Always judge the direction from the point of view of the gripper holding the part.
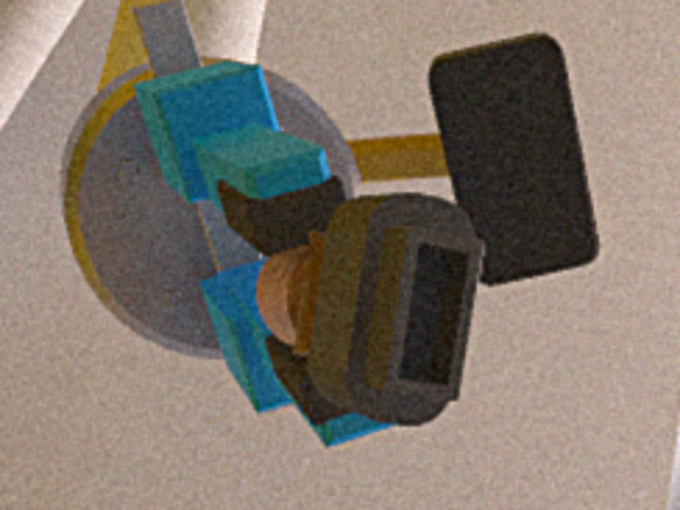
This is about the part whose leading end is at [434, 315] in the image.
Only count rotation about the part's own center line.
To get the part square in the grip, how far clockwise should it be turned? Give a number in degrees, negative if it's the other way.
27
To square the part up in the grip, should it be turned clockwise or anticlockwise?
clockwise
